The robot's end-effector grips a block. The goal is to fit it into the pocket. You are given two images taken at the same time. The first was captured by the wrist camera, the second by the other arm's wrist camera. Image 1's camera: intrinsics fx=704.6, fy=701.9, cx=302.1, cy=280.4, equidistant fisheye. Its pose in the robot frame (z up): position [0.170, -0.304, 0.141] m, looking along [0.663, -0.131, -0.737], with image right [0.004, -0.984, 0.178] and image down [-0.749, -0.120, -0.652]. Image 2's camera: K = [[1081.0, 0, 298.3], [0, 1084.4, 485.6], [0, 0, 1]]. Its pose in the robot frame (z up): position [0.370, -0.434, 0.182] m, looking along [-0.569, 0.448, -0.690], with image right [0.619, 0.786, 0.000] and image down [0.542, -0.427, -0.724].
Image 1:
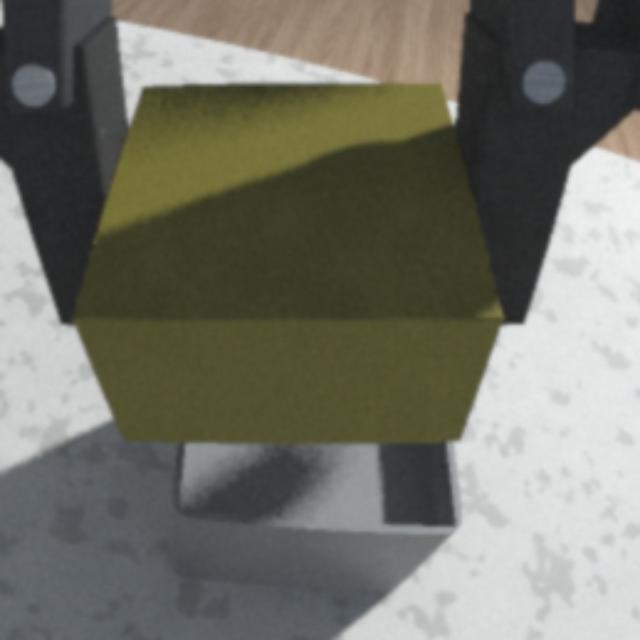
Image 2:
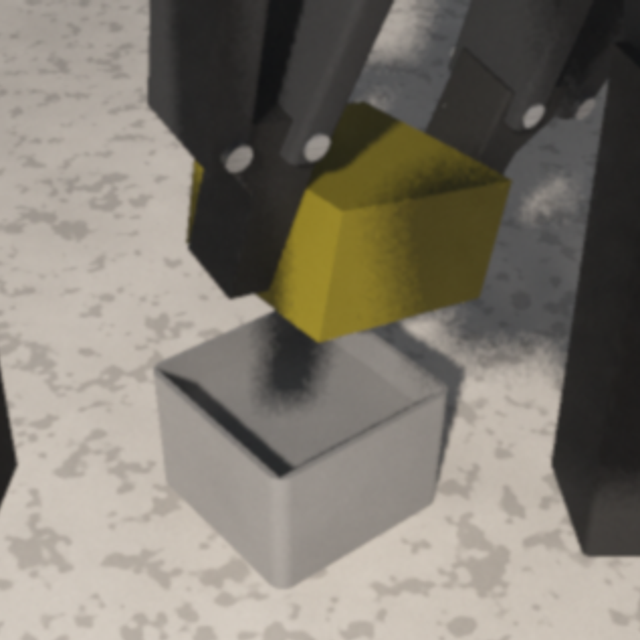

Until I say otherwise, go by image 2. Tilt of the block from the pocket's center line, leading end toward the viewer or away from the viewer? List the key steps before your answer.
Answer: If it were straight, the block would be seen about 58° from end-on
It's seen about 64° from end-on
Its top leans 64 - 58 = 6° away from the viewer, so its leading end points toward the viewer
Answer: toward
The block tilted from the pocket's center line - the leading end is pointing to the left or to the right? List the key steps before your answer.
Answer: Leading end at (332, 271)
20 mm back along its center line: (350, 172)
If it were straight, that would be at (335, 176)
The difference has a component of 15.8 px to the right
At about 5.44 px/mm, that's 15.8 / 5.44 = 2.9 mm
Its top leans asin(2.9 / 20) = 8° that way, so its leading end points to the left
Answer: left
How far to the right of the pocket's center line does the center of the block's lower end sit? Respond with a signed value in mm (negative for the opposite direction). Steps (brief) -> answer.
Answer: Leading end at (332, 271), pocket at (298, 378)
Gap along the axis ≈ 22.3 mm
Pushed straight in, it lands at (330, 362)
Its miss has a component of 31.5 px to the right
Scale that way ≈ 4.8 px/mm
Offset = 31.5 / 4.8 = 6.6 mm
Answer: 6.6
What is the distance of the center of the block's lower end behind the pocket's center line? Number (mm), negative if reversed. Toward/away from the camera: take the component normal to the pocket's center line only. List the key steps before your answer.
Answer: Image 2: leading end at (332, 271), pocket at (298, 378)
Image 1: leading end at (292, 313), pocket at (321, 401)
Let g be the gap along the axis, d the offset away from image 2's camera, and s the offset to the right in image 2
s ≈ 6.6 mm
In image 2 it looks 20.9 mm out along the axis: 0.79 g + 0.62 d - 0.01 s = 20.9
In image 1 it looks 10.0 mm out along the axis: 0.55 g - 0.78 d + 0.3 s = 10.0
Solving: g = 22.3 mm, d = 5.4 mm
Answer: 5.4
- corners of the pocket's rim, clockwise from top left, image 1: (203, 289), (430, 315), (456, 527), (179, 509)
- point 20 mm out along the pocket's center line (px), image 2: (298, 296)
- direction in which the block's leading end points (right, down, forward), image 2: [-0.15, 0.79, 0.60]
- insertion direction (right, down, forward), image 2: [0.00, 0.72, 0.69]
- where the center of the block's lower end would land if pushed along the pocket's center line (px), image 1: (269, 397)
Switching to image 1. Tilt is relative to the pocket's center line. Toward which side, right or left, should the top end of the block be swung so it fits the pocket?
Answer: right
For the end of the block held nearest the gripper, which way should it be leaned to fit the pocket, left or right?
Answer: right
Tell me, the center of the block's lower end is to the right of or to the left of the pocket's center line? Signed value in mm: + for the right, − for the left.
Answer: -8.2
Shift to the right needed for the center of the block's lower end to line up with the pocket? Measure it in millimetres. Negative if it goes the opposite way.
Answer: 8.2
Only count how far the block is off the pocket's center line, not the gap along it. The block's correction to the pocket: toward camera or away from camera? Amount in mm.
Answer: Away from camera, 2.3 mm.
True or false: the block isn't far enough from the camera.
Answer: True
